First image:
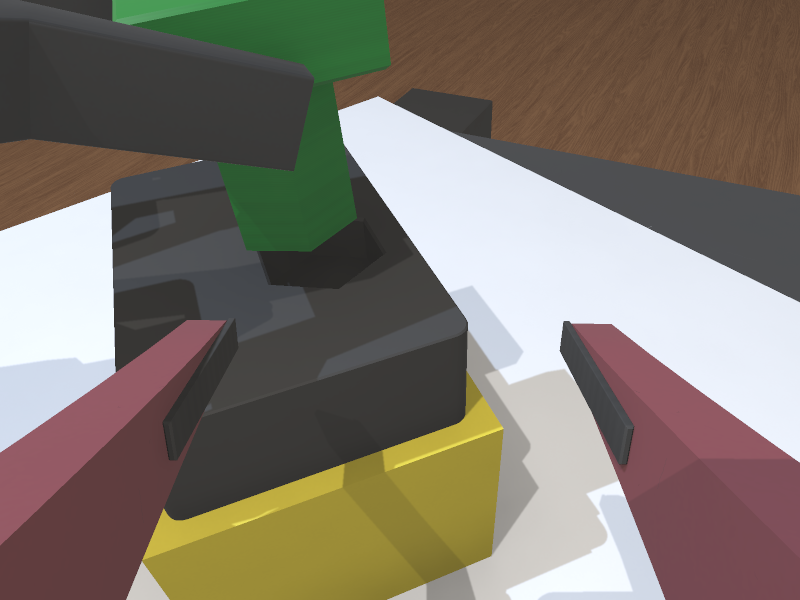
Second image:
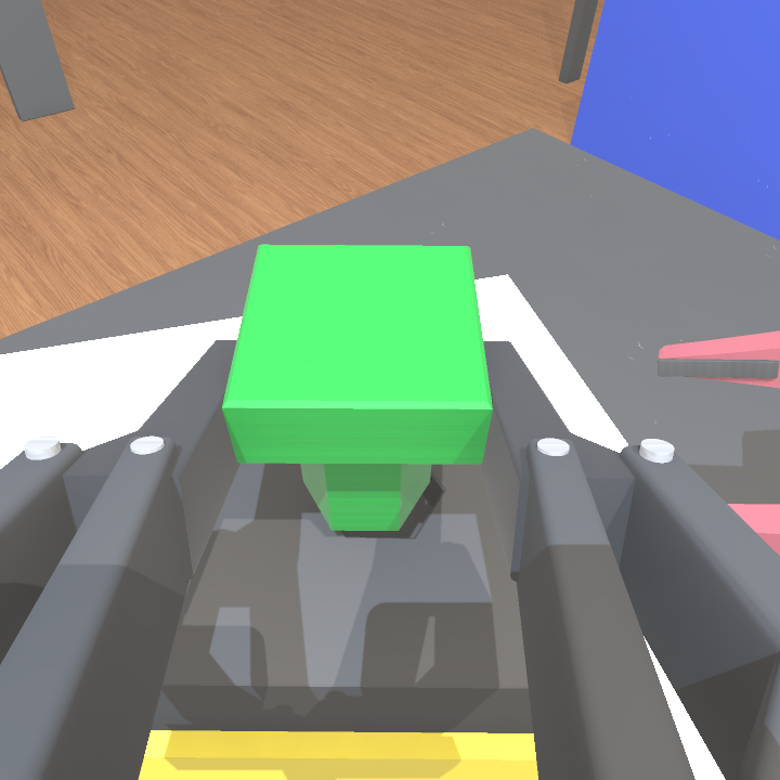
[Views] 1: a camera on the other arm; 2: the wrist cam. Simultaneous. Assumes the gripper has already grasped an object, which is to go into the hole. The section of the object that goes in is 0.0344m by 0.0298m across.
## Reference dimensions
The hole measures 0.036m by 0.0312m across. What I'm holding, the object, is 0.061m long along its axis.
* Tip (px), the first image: (295, 218)
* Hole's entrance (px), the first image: (319, 249)
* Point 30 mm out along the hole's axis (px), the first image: (301, 149)
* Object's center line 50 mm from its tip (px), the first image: (245, 23)
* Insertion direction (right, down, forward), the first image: [0.05, 0.75, 0.66]
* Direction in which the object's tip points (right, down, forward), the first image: [0.10, 0.75, 0.65]
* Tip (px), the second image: (366, 481)
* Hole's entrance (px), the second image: (381, 488)
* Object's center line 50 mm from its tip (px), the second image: (362, 351)
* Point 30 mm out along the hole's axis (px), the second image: (383, 418)
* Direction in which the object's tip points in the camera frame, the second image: [-0.01, 0.66, 0.75]
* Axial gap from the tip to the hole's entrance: 9.0 mm
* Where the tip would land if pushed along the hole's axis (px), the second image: (366, 500)
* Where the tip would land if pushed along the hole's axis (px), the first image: (300, 245)
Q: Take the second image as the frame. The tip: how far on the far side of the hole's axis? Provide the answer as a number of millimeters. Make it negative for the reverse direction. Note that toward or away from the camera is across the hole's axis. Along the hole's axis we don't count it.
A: -4.3
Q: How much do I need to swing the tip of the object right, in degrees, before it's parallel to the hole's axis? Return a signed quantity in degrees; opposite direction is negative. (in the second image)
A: -1
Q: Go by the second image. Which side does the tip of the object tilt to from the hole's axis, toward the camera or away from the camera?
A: Away
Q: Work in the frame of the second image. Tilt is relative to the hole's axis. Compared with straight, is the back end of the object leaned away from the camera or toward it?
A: Toward the camera
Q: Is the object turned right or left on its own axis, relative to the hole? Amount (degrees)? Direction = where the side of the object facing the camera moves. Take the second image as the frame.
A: 0°
